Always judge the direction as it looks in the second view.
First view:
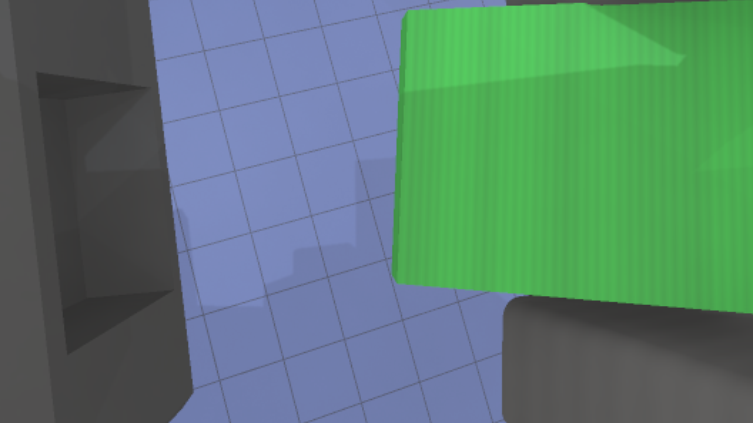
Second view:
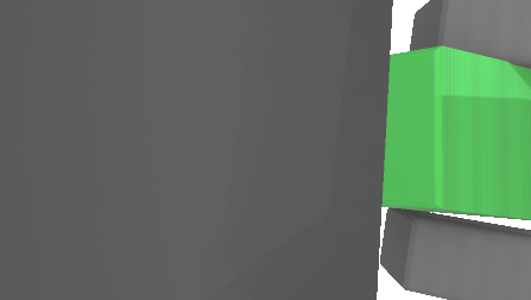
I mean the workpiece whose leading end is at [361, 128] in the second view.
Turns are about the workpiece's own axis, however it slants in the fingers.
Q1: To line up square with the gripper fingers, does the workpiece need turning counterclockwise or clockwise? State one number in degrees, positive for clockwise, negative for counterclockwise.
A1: 8

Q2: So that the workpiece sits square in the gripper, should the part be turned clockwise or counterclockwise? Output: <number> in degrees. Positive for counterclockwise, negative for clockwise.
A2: -8

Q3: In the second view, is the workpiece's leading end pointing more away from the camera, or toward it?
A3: Toward
